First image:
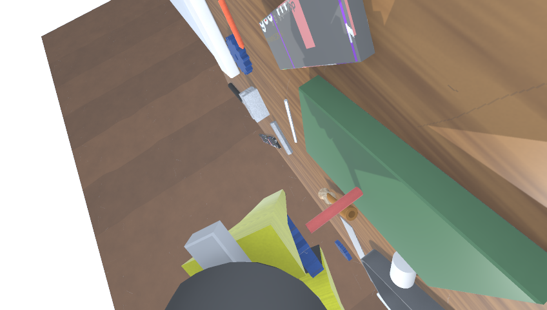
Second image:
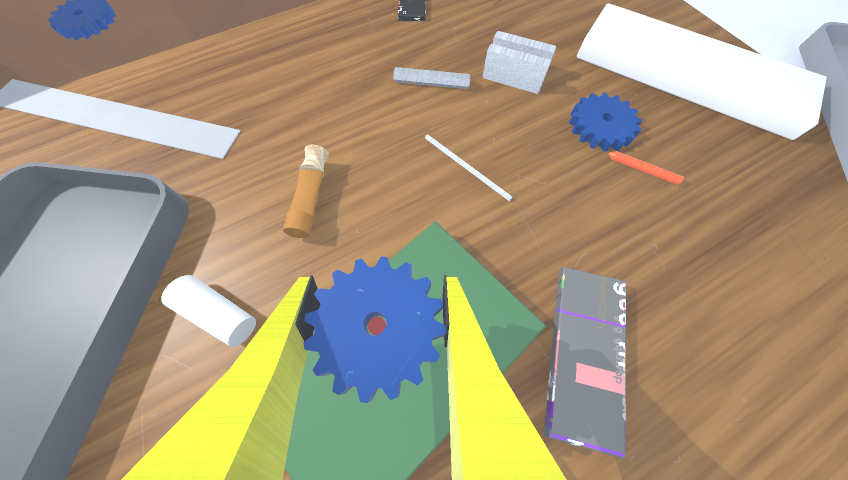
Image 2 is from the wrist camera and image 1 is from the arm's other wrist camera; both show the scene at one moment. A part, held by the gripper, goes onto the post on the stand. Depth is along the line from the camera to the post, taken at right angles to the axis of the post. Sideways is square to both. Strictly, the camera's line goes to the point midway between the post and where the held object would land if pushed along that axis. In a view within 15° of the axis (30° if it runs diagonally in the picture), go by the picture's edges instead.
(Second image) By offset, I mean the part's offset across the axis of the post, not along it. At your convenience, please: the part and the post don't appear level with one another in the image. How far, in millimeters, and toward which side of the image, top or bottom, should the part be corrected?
Toward the top, 1.2 mm
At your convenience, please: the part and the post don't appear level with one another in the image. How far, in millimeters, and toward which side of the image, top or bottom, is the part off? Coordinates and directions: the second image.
Toward the bottom, 1.2 mm
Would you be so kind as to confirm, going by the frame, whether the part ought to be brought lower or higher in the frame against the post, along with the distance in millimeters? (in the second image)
Higher, 1.2 mm
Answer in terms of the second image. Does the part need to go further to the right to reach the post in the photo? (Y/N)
N
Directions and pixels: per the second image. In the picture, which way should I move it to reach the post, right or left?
left
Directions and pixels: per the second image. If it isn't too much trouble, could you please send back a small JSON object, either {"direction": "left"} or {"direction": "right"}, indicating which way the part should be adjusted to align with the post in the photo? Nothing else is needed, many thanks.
{"direction": "left"}
